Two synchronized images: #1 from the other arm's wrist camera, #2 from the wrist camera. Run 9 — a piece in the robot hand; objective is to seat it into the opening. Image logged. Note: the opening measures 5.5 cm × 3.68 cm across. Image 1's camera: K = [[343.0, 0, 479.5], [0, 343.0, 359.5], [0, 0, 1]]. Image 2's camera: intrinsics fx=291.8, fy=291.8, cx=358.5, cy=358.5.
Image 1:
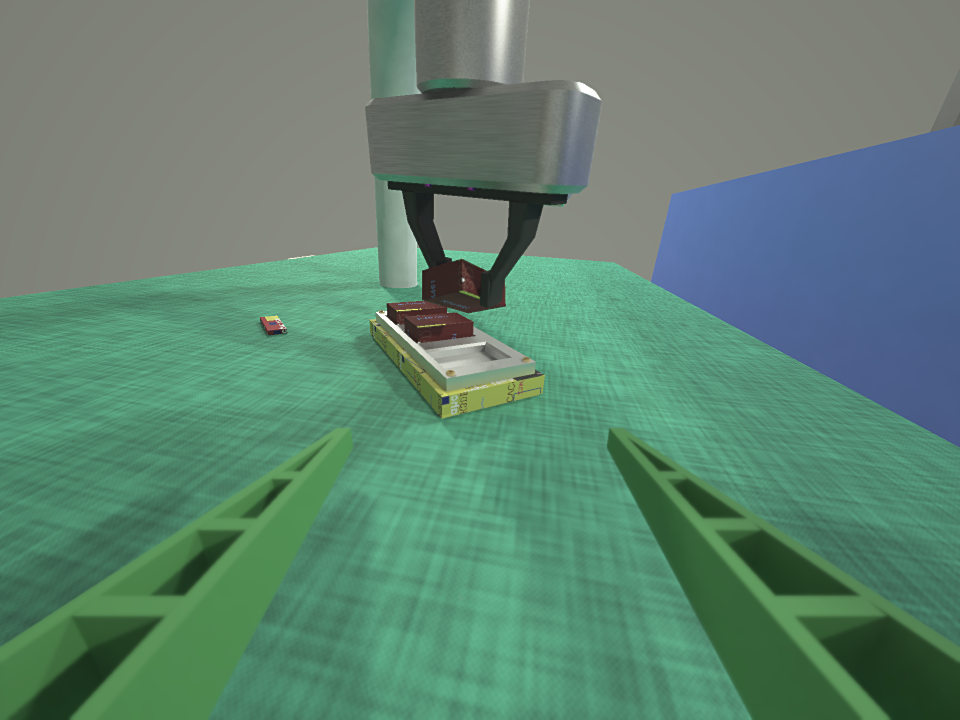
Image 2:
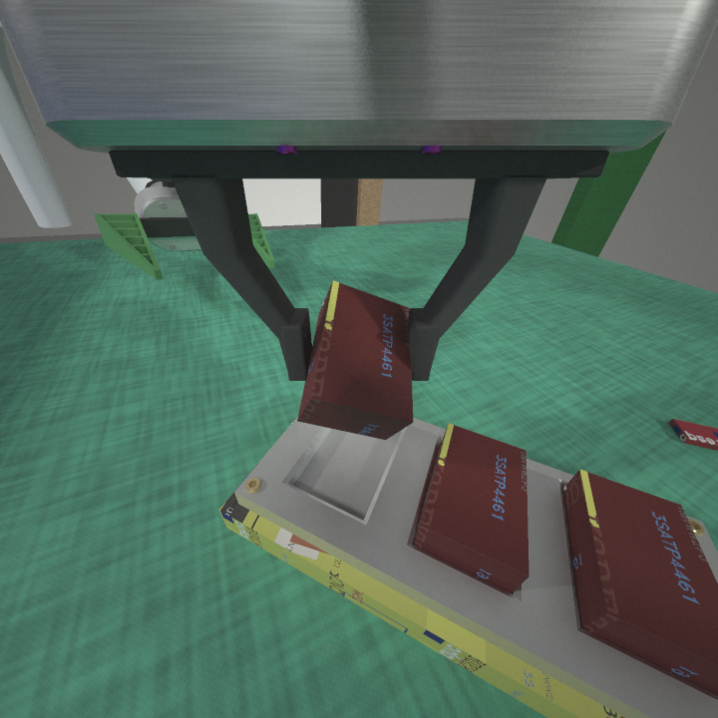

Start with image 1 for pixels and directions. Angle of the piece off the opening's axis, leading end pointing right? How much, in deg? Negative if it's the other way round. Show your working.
Leading end at (465, 303)
20 mm back along its center line: (465, 277)
If it were straight, that would be at (467, 275)
The difference has a component of 1.7 px left
At about 1.38 px/mm, that's 1.7 / 1.38 = 1.2 mm
Its top leans asin(1.2 / 20) = 3° that way, so its leading end points right
Answer: 3
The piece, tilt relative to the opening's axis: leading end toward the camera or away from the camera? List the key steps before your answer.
If it were straight, the piece would be seen about 77° from end-on
It's seen about 104° from end-on
Its top leans 104 - 77 = 27° away from the camera, so its leading end points toward the camera
Answer: Toward
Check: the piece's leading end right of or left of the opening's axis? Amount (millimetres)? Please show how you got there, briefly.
Leading end at (465, 303), opening at (467, 353)
Gap along the axis ≈ 42.7 mm
Pushed straight in, it lands at (463, 357)
Its miss has a component of 3.8 px left
Scale that way ≈ 1.26 px/mm
Offset = 3.8 / 1.26 = 3.0 mm
Answer: 3.0 mm left
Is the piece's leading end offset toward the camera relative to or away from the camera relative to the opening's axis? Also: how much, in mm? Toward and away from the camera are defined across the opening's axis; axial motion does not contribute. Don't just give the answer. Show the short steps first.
Image 1: leading end at (465, 303), opening at (467, 353)
Image 2: leading end at (349, 371), opening at (351, 449)
Let g be the gap along the axis, d the offset away from image 1's camera, and s the offset to the right in image 1
s ≈ -3.0 mm
In image 1 it looks 36.6 mm out along the axis: 0.93 g + 0.36 d = 36.6
In image 2 it looks 32.3 mm out along the axis: 0.59 g - 0.62 d - 0.51 s = 32.3
Solving: g = 42.8 mm, d = -8.9 mm
Answer: 8.9 mm toward
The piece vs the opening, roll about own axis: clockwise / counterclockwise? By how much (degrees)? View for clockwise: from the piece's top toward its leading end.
24 deg counterclockwise
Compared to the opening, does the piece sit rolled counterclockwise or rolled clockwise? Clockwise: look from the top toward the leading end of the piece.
Counterclockwise
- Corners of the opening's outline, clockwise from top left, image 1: (426, 350), (485, 342), (508, 356), (446, 367)
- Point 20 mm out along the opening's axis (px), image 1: (468, 329)
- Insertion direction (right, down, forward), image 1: [-0.06, 0.93, 0.38]
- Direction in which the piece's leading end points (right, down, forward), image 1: [0.02, 1.00, -0.09]
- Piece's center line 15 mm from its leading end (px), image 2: (362, 353)
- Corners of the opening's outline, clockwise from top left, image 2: (343, 402), (403, 424), (363, 518), (287, 480)
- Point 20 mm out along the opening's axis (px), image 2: (353, 422)
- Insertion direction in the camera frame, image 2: [-0.06, 0.80, 0.59]
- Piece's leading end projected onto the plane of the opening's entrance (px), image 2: (346, 435)
